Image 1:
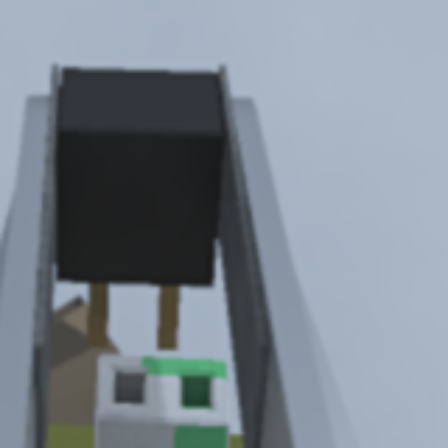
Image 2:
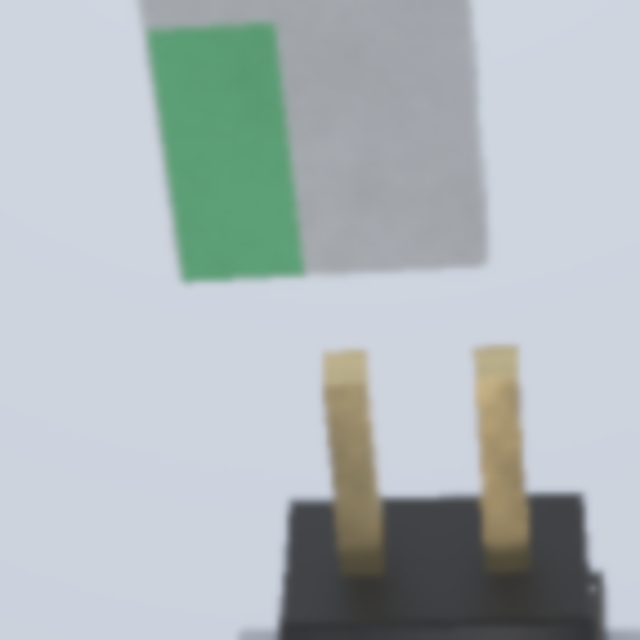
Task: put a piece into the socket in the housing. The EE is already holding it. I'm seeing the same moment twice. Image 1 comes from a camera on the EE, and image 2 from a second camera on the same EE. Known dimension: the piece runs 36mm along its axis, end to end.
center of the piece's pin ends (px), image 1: [132, 339]
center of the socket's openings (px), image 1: [162, 387]
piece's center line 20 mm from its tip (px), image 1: [136, 212]
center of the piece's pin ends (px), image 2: [420, 364]
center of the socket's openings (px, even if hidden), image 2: [335, 230]
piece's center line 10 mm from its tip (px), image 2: [431, 501]
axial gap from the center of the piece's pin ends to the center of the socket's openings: 9 mm
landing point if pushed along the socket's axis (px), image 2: [407, 230]
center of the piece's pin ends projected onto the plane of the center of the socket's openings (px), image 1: [131, 388]
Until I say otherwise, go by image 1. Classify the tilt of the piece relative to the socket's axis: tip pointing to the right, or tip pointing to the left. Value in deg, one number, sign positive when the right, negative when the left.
-1
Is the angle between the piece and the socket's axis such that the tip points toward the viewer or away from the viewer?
toward
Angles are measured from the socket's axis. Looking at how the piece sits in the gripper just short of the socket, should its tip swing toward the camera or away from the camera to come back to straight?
Its tip should swing 2° away from the camera.
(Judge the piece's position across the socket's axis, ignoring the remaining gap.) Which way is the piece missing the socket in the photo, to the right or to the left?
It's missing it to the left.
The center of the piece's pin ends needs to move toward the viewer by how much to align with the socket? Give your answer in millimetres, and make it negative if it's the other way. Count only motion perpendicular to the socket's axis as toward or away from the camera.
0
